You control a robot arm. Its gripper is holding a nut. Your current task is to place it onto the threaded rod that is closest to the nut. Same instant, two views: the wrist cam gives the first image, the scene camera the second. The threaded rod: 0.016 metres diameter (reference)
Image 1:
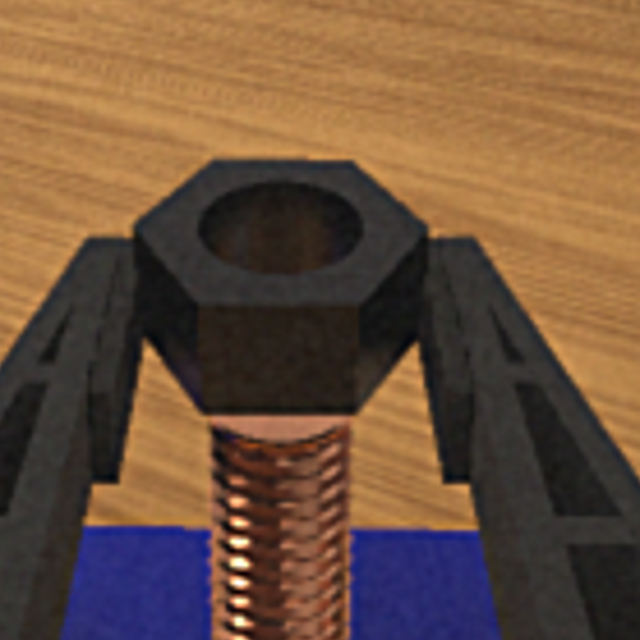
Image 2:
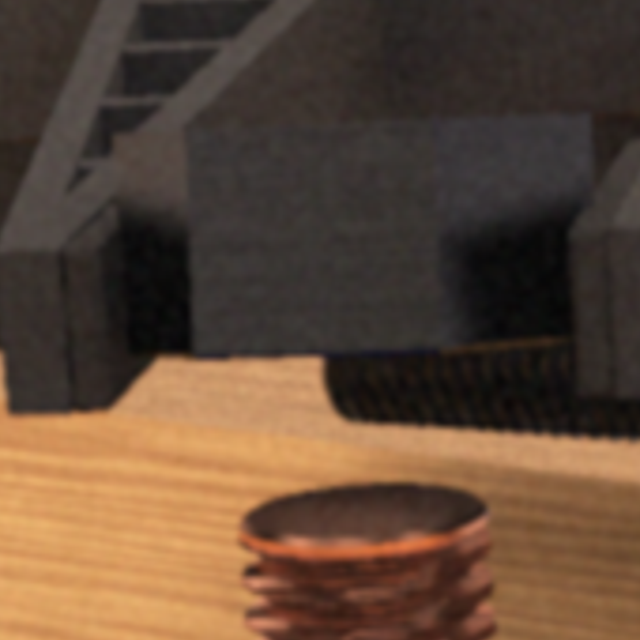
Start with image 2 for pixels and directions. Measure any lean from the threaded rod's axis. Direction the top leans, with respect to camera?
Away from the camera.

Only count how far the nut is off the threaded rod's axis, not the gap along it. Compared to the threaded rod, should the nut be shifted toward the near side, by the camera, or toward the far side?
Toward the near side, 2.2 mm.

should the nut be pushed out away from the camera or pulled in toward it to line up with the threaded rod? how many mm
pulled in toward the camera, 2.2 mm

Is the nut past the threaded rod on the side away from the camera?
Yes

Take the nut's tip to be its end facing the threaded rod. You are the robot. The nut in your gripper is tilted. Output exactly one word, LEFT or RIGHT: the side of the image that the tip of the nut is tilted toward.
LEFT

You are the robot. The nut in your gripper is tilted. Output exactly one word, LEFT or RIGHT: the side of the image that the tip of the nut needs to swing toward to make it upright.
RIGHT

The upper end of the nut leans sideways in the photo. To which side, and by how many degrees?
Right, 2°
